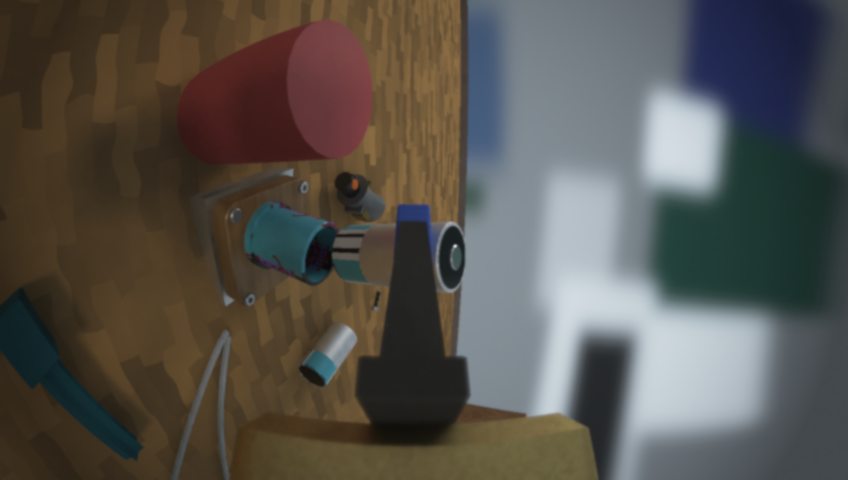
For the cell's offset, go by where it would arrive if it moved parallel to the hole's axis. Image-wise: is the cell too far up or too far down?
Too far up

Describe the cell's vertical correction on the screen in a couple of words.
Move it down

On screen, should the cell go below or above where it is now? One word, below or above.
below

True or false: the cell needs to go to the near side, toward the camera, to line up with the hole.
True

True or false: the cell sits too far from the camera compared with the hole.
True

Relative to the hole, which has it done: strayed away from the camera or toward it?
away

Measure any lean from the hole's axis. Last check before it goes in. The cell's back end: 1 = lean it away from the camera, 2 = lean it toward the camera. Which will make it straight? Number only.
1

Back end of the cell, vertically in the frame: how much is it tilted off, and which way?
11.5°, up
